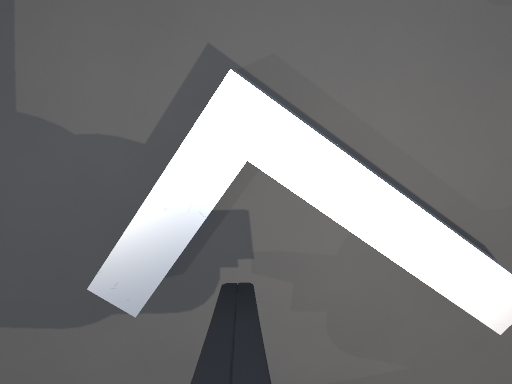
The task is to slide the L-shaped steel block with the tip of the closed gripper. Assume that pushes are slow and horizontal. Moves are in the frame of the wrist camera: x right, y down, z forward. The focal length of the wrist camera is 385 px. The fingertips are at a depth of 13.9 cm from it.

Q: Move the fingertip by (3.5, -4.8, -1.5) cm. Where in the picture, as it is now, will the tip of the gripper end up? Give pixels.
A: (343, 154)

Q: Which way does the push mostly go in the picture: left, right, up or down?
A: up

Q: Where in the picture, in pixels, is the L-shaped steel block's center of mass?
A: (298, 207)

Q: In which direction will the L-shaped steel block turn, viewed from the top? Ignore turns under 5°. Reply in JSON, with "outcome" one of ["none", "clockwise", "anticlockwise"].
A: {"outcome": "none"}

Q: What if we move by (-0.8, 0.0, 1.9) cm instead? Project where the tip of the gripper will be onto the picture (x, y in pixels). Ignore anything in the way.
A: (221, 279)

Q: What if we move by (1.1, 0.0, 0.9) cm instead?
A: (267, 285)

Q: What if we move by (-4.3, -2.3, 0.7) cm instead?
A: (125, 225)
